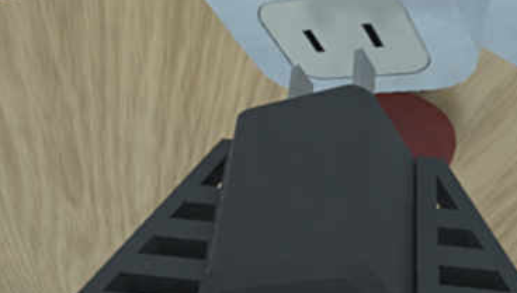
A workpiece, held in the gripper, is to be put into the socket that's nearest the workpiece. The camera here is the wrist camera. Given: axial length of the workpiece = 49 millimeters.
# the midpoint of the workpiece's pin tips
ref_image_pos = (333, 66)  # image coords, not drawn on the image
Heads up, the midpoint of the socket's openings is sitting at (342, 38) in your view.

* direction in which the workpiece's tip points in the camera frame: [0.12, -0.78, 0.61]
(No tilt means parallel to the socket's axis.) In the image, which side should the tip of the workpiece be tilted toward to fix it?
Right
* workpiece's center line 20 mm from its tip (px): (325, 154)
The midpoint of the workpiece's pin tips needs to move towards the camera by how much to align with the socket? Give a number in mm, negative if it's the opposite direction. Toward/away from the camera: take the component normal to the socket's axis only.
0.1
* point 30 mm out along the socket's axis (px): (298, 173)
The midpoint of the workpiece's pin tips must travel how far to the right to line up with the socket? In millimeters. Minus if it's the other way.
0.0
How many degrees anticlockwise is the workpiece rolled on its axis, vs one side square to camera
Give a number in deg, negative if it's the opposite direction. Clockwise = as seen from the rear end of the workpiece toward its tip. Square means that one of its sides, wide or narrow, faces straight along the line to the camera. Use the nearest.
28
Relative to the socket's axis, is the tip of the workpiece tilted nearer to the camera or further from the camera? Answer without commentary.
further
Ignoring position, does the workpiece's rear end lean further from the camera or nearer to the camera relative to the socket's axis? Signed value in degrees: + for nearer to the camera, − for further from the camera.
8
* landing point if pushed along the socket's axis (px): (342, 38)
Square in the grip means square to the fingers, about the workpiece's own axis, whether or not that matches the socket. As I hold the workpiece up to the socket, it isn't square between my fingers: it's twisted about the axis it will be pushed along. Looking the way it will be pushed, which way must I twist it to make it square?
Clockwise
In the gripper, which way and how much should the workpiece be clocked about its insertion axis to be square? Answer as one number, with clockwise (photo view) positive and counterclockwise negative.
28°
